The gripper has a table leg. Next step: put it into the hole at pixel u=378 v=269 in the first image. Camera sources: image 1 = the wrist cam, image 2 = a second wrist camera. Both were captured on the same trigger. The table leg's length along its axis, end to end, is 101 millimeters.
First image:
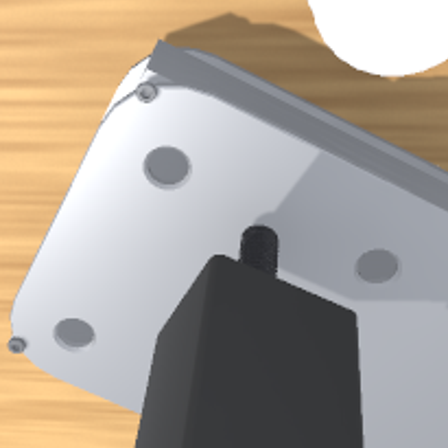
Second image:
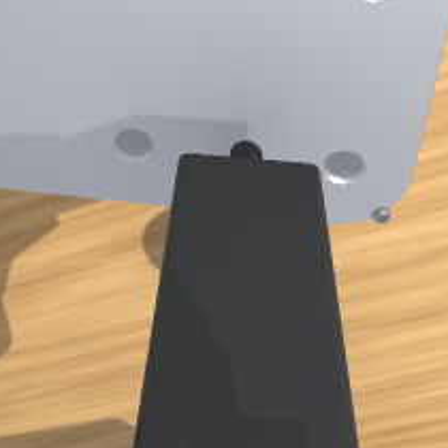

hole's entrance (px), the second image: (133, 145)
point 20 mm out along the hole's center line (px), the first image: (398, 335)
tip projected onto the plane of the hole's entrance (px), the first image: (259, 229)
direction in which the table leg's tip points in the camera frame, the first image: [0.15, -0.52, 0.84]

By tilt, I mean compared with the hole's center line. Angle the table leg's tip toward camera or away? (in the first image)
away

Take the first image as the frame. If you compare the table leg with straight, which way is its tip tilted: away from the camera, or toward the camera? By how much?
Toward the camera, 9 degrees

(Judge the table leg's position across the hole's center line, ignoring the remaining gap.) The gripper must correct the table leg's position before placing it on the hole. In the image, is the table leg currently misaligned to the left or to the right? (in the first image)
To the left

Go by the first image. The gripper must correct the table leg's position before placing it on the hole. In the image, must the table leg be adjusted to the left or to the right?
To the right
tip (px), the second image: (246, 154)
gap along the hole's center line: 3 mm

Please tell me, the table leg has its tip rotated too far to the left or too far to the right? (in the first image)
Too far to the right.

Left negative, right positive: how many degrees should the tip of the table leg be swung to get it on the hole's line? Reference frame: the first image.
-7°
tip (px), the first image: (260, 237)
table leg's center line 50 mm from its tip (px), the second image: (243, 340)
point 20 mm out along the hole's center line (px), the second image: (116, 214)
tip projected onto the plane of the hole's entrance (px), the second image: (246, 145)
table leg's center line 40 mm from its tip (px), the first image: (244, 418)

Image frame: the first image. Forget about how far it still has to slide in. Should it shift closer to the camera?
No

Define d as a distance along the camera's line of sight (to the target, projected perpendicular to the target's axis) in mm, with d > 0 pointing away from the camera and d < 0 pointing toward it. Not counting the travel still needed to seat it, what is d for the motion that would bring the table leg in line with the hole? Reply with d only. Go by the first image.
14
